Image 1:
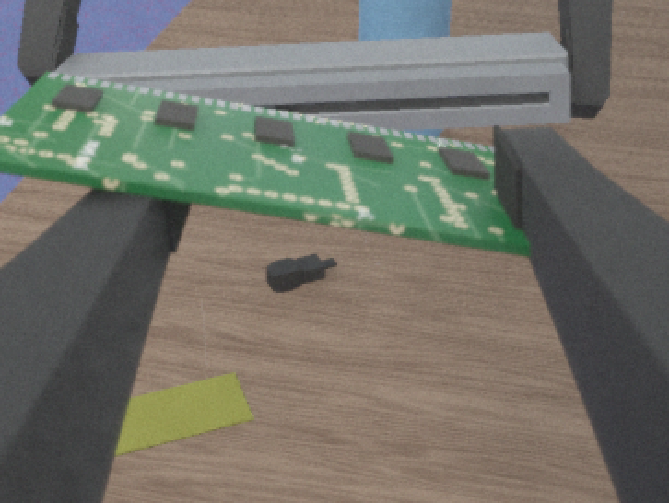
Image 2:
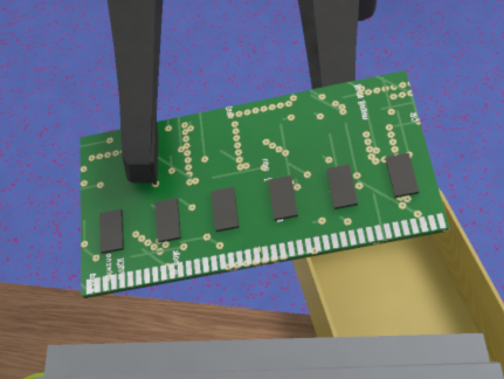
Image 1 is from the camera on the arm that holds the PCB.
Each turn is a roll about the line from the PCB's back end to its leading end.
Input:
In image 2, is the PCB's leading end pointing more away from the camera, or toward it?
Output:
toward
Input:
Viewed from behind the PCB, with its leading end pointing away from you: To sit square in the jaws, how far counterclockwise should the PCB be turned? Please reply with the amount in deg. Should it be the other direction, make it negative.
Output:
13
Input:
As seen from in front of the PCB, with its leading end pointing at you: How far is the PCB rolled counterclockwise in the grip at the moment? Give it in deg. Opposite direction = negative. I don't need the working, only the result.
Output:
13
